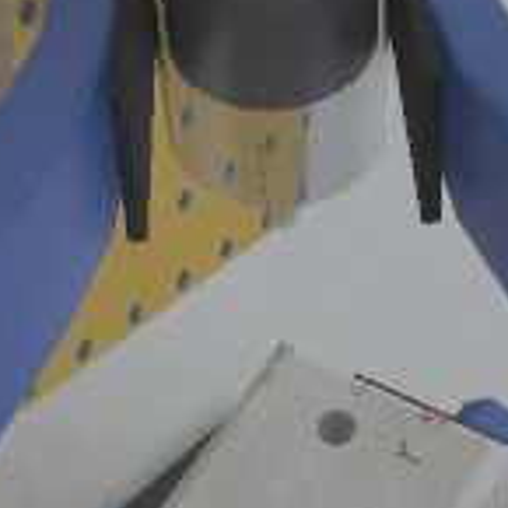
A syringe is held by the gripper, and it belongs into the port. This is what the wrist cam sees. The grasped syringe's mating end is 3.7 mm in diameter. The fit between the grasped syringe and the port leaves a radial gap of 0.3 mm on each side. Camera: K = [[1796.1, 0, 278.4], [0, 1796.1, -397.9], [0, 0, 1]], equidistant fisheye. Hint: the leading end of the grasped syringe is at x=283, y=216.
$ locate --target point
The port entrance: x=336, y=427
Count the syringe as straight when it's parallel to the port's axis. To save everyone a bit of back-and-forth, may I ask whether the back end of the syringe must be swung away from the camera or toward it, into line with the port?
Toward

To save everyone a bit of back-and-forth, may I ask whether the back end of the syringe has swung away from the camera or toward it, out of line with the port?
Away

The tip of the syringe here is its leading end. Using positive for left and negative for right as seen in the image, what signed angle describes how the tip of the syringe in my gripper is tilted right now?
4°

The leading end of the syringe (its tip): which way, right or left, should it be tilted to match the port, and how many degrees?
Right, 4°

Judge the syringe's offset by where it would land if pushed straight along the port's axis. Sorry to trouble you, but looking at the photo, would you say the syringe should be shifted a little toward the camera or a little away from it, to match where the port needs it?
toward

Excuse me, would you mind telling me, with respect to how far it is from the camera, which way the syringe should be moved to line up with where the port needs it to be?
Nearer the camera

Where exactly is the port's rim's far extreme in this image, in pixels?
x=333, y=410

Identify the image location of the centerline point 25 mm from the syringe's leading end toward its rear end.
x=272, y=31

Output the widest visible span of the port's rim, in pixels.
40 px

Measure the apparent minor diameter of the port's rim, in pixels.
34 px

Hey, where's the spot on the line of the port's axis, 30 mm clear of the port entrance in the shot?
x=310, y=286

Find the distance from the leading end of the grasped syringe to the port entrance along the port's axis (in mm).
40.5 mm

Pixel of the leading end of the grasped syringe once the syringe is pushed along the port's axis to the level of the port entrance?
x=324, y=418
